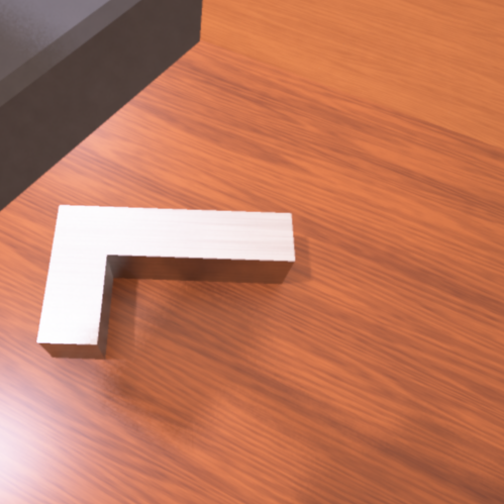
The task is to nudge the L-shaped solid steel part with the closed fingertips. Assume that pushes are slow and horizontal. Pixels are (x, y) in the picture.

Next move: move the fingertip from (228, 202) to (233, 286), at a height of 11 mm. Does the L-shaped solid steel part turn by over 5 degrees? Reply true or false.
true

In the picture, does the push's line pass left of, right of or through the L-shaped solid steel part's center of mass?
Right of it

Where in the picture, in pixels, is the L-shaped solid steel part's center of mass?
(149, 261)

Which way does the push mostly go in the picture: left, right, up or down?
down
